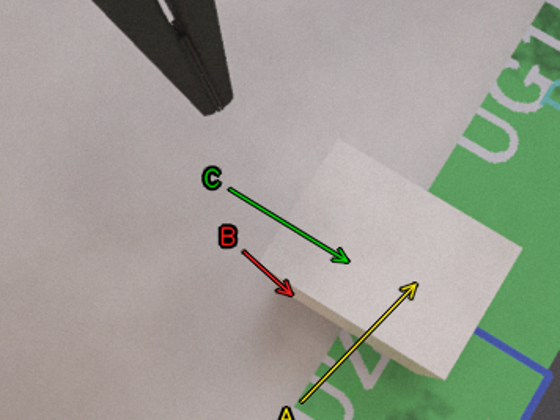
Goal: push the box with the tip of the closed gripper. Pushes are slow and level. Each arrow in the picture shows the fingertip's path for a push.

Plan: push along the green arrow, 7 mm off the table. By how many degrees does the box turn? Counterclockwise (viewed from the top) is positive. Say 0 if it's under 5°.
0
